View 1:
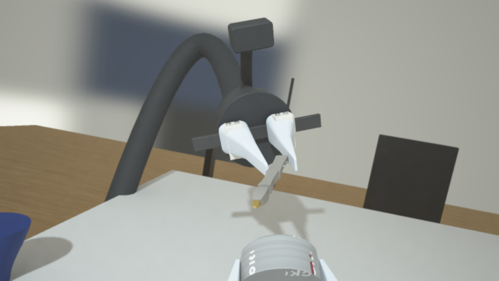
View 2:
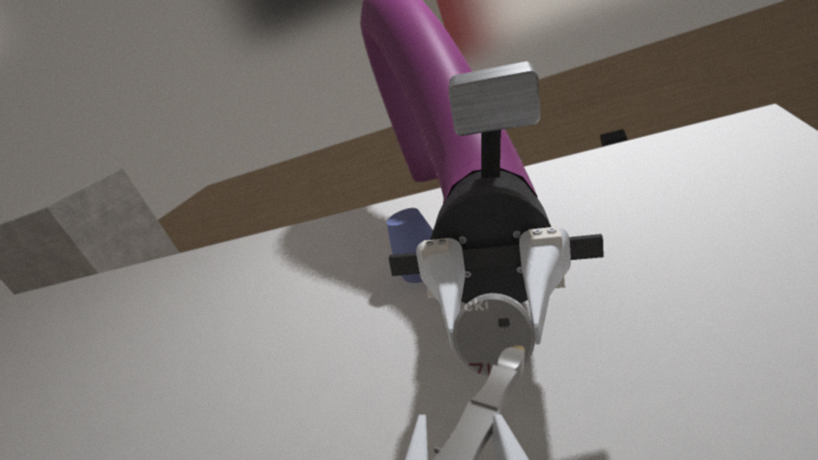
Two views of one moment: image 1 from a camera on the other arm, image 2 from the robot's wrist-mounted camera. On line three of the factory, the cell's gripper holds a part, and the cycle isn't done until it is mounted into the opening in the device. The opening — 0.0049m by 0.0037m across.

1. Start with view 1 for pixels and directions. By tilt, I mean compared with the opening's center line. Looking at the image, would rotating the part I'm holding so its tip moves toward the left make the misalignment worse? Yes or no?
Yes
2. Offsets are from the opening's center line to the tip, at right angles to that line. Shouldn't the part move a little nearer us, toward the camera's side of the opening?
Yes
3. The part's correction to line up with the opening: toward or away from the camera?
Toward
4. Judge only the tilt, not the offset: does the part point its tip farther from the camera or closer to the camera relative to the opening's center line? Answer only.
closer
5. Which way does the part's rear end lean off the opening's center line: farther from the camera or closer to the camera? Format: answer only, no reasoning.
farther
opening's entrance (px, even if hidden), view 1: [267, 246]
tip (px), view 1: [254, 207]
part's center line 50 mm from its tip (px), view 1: [276, 168]
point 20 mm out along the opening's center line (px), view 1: [265, 210]
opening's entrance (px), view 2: [503, 322]
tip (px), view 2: [520, 347]
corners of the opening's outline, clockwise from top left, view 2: [497, 318], [509, 317], [510, 326], [498, 327]
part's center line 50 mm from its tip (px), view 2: [472, 432]
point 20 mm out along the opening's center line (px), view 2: [503, 328]
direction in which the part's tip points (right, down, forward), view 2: [0.48, -0.27, 0.84]
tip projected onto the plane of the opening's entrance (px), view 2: [519, 337]
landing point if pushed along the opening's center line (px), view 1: [255, 254]
